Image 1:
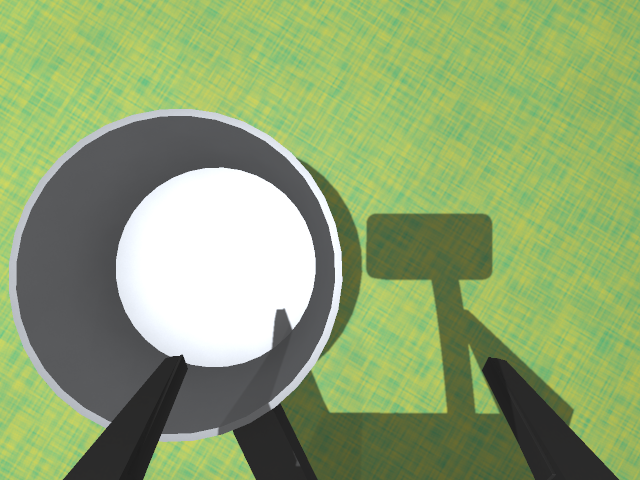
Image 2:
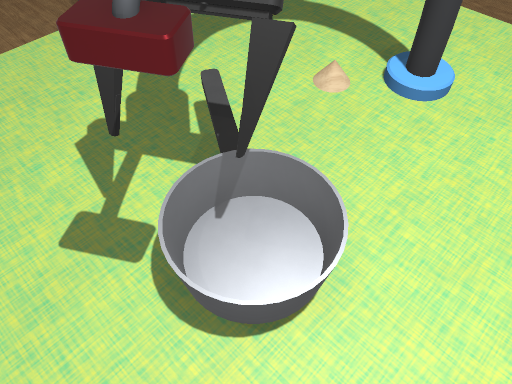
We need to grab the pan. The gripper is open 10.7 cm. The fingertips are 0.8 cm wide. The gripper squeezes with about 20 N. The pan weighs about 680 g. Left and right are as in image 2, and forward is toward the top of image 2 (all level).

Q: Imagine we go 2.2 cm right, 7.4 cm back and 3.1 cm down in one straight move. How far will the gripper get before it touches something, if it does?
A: All the way
